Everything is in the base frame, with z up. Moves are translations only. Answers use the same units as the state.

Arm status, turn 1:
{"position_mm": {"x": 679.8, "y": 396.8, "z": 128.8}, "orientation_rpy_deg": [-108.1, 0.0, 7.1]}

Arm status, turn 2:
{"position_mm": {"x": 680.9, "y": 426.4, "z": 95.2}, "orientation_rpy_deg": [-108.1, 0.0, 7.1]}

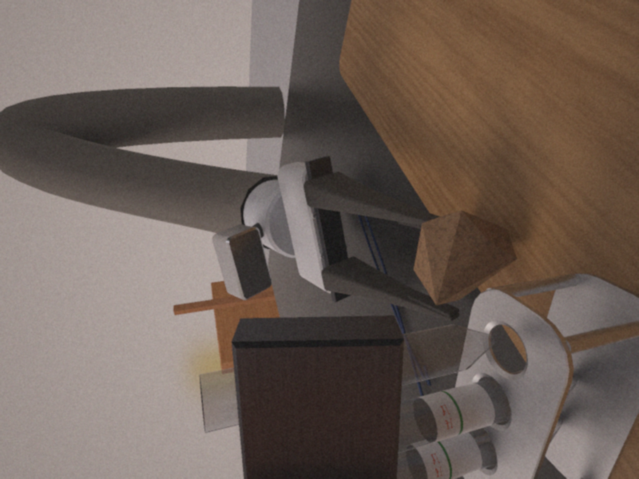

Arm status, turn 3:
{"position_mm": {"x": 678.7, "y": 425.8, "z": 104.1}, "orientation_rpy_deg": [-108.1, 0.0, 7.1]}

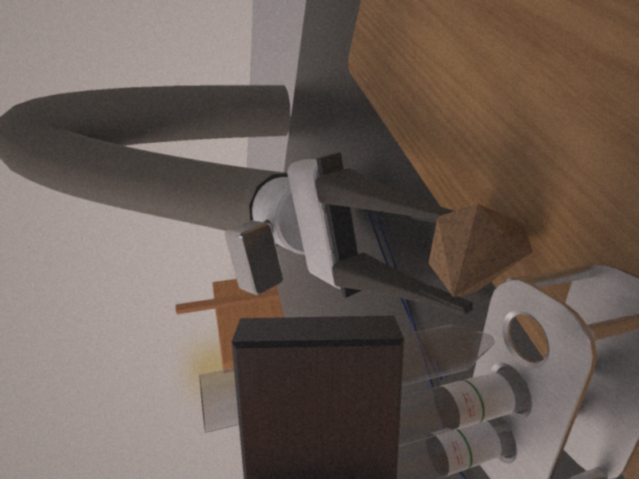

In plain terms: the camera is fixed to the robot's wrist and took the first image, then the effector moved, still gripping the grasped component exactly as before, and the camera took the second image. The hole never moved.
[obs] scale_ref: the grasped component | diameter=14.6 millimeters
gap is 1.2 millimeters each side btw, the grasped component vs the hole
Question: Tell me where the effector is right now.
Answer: {"x": 678.7, "y": 425.8, "z": 104.1}
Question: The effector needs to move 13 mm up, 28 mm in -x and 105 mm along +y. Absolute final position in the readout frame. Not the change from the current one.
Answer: {"x": 650.7, "y": 530.8, "z": 117.1}
